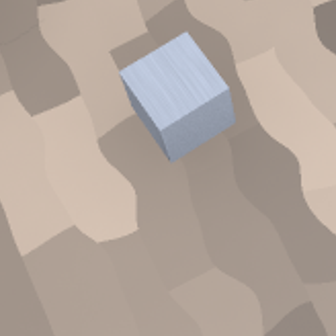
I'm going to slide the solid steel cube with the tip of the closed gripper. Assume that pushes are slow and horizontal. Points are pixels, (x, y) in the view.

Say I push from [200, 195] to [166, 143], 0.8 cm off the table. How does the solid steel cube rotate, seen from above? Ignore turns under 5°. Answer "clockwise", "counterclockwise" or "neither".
clockwise
